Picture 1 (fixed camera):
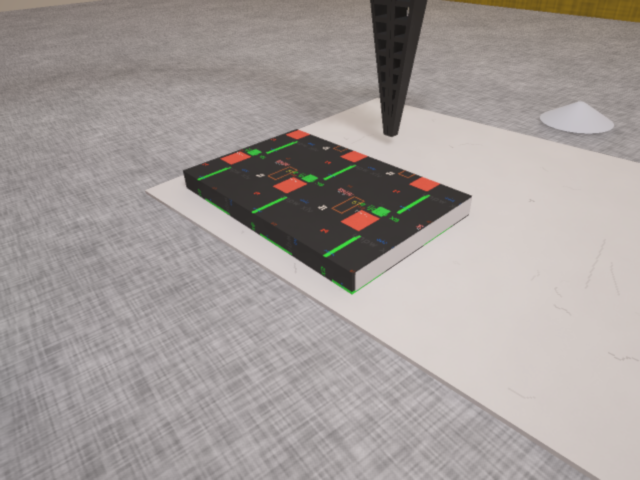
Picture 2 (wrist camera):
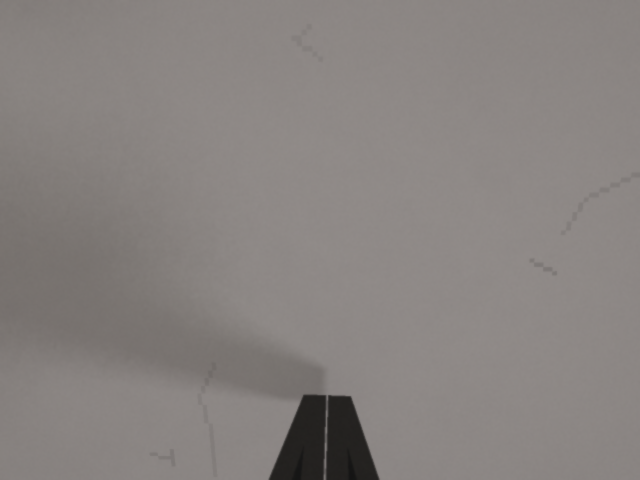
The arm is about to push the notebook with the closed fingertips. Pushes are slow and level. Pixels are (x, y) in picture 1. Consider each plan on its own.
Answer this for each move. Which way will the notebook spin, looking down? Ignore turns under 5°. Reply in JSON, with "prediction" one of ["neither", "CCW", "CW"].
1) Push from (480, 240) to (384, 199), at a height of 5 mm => {"prediction": "CCW"}
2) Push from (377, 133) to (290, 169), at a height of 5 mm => {"prediction": "CCW"}
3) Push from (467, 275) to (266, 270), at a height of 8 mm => {"prediction": "CW"}
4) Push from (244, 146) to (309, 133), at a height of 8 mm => {"prediction": "CW"}
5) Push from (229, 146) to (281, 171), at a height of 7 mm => {"prediction": "neither"}
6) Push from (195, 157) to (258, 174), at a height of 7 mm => {"prediction": "neither"}
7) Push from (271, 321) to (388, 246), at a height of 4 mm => {"prediction": "CCW"}
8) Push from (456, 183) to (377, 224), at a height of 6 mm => {"prediction": "CW"}
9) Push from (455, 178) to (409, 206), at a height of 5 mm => {"prediction": "CW"}
